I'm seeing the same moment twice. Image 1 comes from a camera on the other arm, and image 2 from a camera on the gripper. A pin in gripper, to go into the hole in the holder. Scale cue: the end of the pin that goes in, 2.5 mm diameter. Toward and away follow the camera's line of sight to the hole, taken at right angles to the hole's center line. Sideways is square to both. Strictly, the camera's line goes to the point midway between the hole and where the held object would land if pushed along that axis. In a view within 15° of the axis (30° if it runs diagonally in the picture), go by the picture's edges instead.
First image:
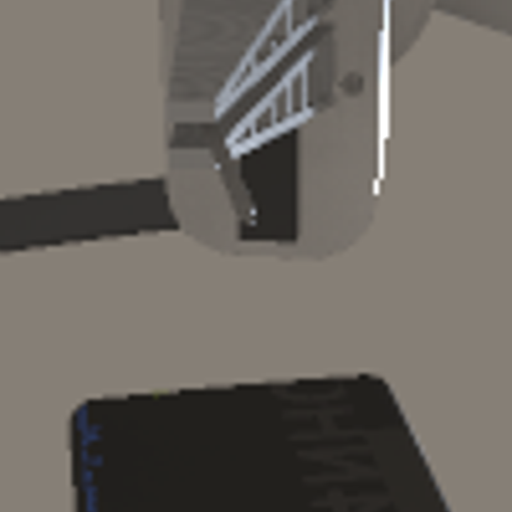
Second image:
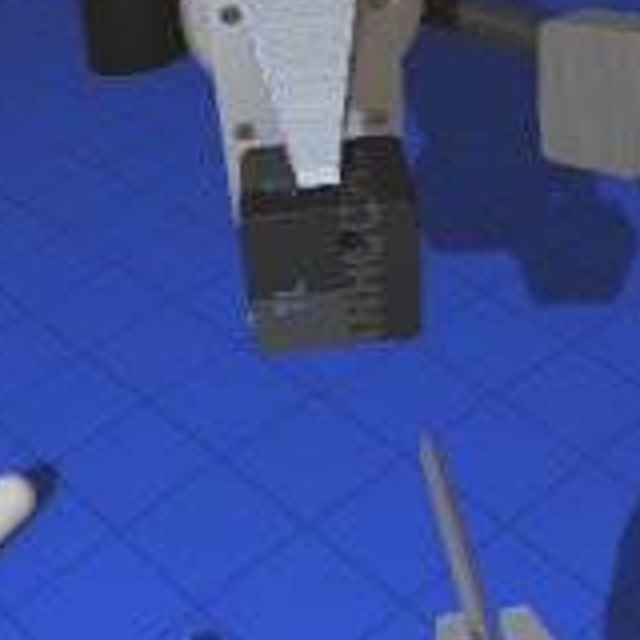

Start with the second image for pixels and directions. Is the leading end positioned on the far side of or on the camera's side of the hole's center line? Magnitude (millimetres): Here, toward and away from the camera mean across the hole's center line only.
camera's side, 1.4 mm
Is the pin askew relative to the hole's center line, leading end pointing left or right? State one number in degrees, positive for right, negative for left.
-4
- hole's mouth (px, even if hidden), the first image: (317, 483)
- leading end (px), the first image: (250, 224)
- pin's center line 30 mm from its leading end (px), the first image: (216, 140)
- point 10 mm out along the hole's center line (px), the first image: (298, 430)
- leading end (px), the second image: (424, 434)
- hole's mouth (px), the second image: (353, 241)
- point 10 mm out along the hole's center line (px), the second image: (357, 272)
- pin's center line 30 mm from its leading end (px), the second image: (476, 614)
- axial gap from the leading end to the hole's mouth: 53.0 mm
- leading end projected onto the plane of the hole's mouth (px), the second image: (385, 229)
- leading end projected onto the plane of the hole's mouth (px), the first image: (338, 432)
